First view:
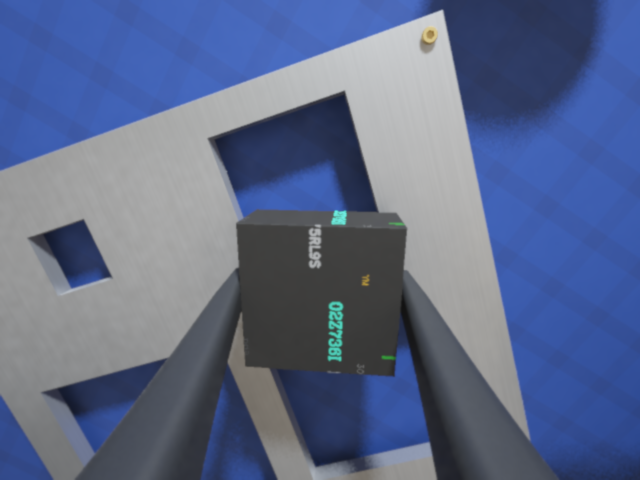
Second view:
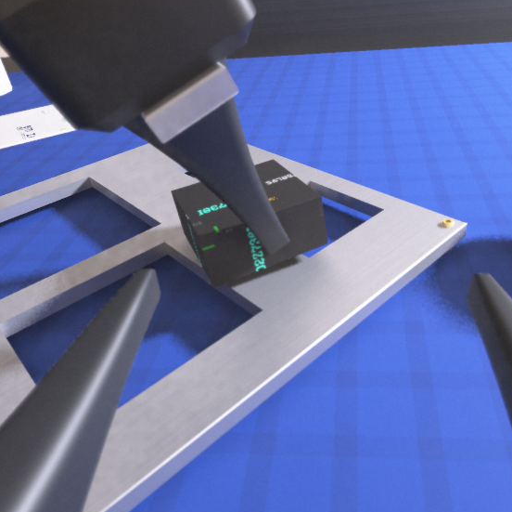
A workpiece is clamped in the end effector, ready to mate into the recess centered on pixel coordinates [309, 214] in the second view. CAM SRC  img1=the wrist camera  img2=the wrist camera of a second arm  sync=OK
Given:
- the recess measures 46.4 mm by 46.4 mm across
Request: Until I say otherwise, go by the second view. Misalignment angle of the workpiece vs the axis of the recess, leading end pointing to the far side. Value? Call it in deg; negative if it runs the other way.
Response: -2.1
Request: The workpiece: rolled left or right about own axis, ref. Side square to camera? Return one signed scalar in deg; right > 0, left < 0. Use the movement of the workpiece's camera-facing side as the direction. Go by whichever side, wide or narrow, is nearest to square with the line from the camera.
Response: 13.6
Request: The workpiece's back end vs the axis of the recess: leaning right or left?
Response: Left
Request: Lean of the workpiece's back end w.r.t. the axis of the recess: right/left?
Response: Left
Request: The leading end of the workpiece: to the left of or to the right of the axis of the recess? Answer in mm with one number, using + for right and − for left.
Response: -25.2
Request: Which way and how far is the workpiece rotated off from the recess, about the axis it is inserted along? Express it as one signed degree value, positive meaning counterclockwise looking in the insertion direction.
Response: -18.2°
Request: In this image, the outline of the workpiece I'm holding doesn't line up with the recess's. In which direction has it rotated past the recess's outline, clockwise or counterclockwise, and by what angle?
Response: Clockwise, 18.2°.
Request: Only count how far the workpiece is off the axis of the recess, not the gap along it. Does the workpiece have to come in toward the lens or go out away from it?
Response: out
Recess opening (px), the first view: x=297, y=185
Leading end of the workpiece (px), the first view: x=324, y=275
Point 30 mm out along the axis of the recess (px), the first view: x=284, y=194
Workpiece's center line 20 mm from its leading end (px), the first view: x=319, y=302
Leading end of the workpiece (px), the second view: x=252, y=238
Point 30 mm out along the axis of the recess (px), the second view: x=304, y=151
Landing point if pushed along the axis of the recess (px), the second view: x=253, y=245
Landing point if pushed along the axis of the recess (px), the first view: x=324, y=272
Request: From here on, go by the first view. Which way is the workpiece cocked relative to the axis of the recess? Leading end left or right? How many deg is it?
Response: Right, 3.1°
